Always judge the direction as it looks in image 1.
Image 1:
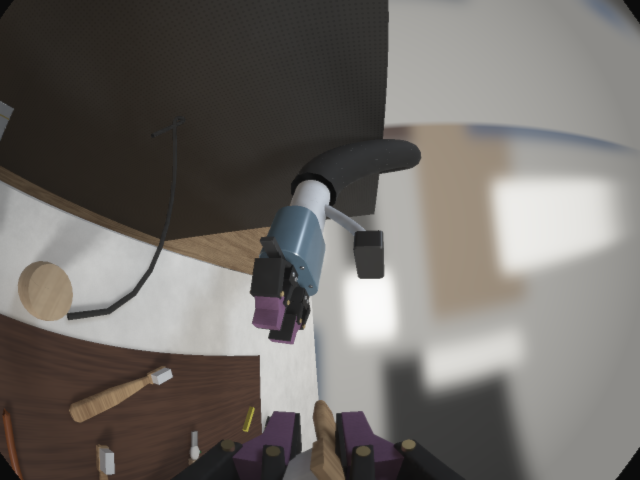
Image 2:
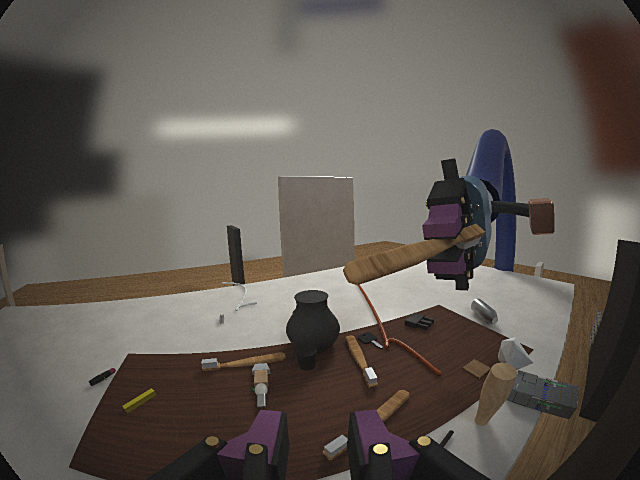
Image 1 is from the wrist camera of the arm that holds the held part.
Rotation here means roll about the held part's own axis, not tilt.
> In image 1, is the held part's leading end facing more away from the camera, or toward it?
Away
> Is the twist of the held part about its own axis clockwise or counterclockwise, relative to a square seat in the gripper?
Counterclockwise
